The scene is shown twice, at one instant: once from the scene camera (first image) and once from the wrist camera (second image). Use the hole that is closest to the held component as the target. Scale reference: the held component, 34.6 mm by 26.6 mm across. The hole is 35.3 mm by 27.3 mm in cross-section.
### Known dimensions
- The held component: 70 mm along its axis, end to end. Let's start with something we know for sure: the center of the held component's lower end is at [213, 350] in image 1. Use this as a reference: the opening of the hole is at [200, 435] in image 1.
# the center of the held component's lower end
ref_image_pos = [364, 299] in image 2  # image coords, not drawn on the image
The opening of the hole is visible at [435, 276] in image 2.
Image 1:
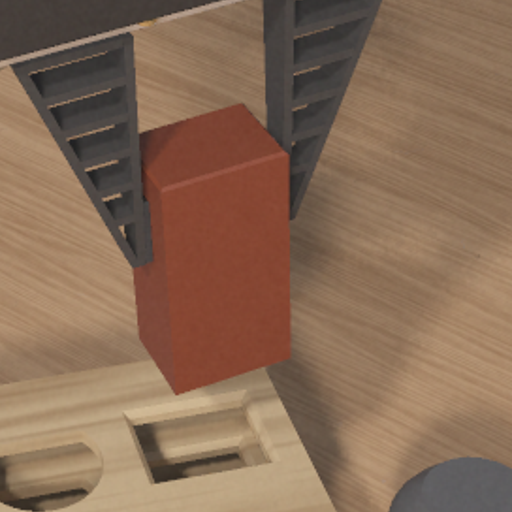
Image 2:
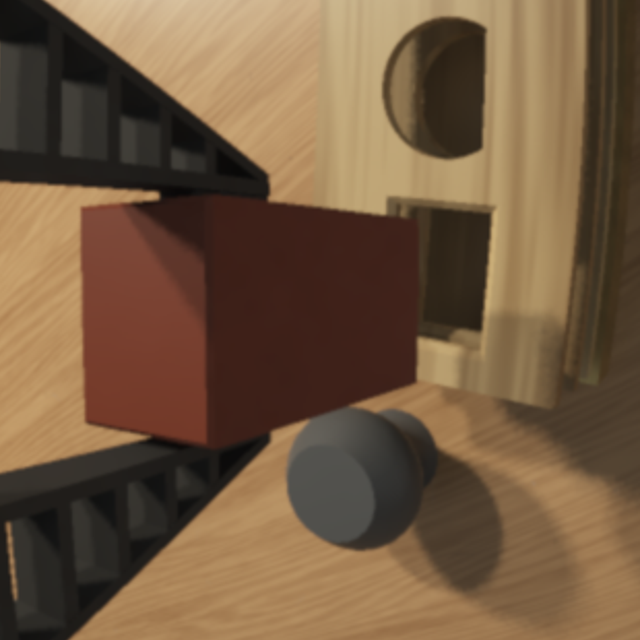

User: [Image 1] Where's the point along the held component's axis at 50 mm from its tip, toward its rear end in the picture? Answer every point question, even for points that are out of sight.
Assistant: [206, 207]

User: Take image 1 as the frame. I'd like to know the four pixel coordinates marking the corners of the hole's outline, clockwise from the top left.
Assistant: [130, 414], [242, 394], [272, 457], [155, 478]

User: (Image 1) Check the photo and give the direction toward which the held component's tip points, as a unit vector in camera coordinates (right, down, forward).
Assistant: [0.11, 0.77, 0.63]

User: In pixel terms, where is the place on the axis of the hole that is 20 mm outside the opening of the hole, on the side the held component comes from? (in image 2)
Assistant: [400, 284]

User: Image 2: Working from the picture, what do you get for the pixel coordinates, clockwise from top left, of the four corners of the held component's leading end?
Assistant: [315, 226], [416, 223], [415, 378], [315, 369]

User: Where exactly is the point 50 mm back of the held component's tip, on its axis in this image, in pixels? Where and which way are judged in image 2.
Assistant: [224, 312]

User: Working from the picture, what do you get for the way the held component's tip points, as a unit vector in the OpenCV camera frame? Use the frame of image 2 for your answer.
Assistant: [0.61, -0.07, 0.79]

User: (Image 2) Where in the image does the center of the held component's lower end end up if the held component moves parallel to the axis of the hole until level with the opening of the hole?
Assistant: [429, 283]

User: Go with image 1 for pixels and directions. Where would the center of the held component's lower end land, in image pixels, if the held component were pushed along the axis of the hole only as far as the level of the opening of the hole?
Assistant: [208, 437]

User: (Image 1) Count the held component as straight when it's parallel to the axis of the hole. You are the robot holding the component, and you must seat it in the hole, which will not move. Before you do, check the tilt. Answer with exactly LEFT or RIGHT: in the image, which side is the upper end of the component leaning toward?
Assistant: LEFT

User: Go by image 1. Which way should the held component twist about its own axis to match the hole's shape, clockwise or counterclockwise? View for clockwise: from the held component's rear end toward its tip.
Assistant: Clockwise

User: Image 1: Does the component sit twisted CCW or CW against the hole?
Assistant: It sits twisted 7° CCW.

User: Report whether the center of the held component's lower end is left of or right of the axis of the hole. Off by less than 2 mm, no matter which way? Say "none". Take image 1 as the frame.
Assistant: Right

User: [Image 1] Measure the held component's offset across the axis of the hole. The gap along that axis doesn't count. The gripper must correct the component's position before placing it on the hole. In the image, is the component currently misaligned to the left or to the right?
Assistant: To the right

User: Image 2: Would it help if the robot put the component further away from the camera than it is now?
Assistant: No

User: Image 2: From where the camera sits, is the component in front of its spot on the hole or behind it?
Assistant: behind
